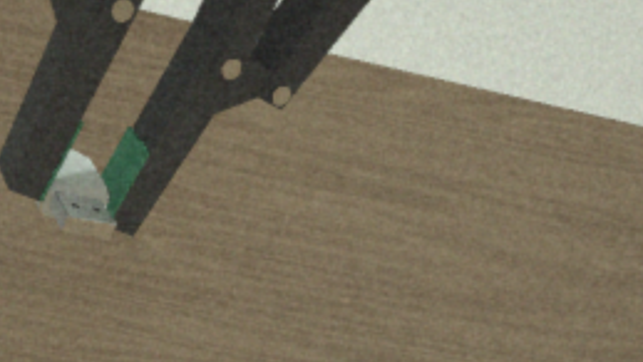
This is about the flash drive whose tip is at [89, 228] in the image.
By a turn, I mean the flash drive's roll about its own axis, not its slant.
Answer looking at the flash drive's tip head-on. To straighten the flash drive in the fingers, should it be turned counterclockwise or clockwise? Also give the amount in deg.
10° clockwise

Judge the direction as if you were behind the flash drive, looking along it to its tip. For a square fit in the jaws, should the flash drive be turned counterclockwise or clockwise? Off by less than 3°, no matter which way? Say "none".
counterclockwise
